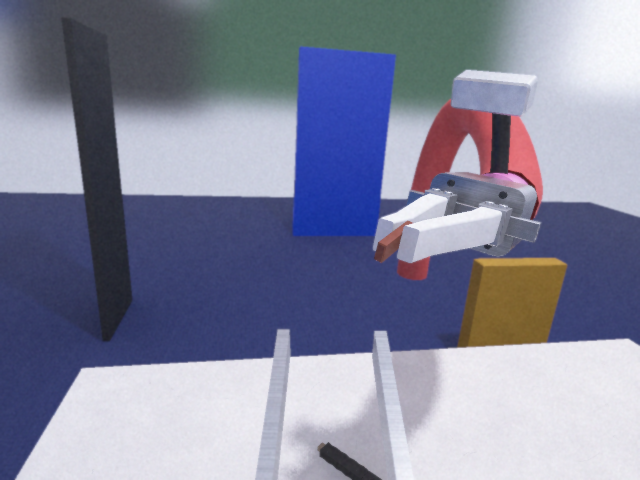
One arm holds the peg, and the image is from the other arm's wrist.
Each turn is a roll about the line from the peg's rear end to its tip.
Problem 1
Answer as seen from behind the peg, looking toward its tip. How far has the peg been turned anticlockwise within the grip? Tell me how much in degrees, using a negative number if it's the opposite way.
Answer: 7
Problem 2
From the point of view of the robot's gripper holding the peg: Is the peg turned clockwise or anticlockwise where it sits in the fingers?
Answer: Anticlockwise
